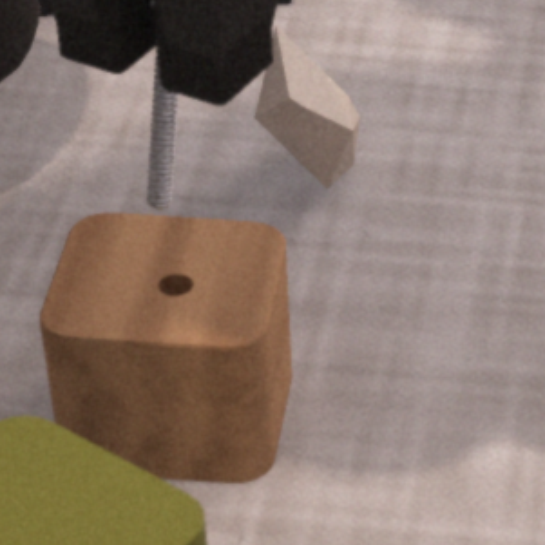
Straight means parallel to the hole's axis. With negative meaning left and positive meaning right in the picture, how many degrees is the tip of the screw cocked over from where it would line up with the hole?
-8°

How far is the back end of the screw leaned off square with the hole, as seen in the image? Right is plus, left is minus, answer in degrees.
8°

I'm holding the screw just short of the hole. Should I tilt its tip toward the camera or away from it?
Away from the camera.

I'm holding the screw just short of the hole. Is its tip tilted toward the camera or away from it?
Toward the camera.

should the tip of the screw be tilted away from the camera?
yes

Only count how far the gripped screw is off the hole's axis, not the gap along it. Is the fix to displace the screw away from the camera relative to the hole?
Yes

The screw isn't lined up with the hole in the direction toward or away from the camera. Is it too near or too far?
Too near

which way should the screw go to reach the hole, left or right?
right

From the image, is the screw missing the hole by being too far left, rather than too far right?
Yes
